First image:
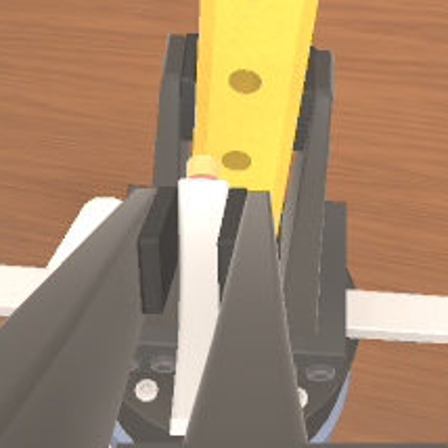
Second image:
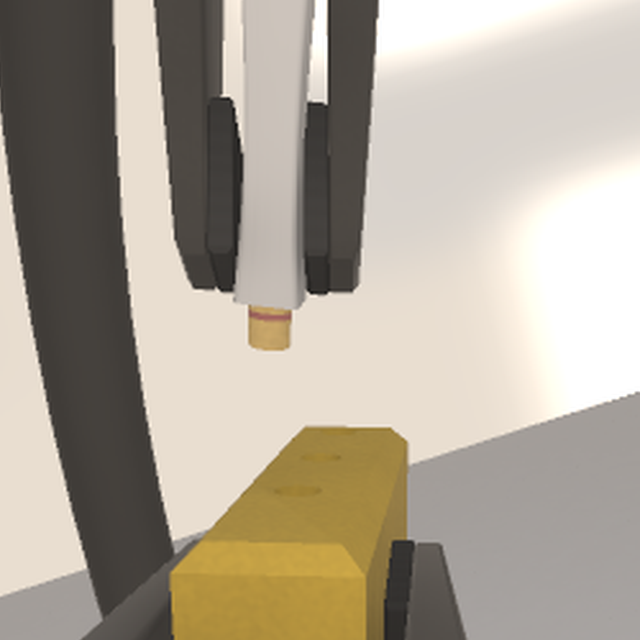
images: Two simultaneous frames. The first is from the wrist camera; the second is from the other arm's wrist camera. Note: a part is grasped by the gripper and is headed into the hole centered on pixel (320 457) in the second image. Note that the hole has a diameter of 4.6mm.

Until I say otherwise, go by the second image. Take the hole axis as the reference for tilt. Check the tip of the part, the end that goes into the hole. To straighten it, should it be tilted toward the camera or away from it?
Toward the camera
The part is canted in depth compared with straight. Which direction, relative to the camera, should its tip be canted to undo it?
Toward the camera
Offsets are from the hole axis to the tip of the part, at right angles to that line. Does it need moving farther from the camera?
Yes.
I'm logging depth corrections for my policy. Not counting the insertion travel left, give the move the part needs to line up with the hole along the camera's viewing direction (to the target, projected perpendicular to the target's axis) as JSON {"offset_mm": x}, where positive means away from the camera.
{"offset_mm": 3.3}
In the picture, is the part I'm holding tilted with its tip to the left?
Yes
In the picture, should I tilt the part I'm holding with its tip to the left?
No
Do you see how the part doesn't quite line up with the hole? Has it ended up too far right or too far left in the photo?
It's ended up too far left.
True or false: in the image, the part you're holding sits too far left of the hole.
True
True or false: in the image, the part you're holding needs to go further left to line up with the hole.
False
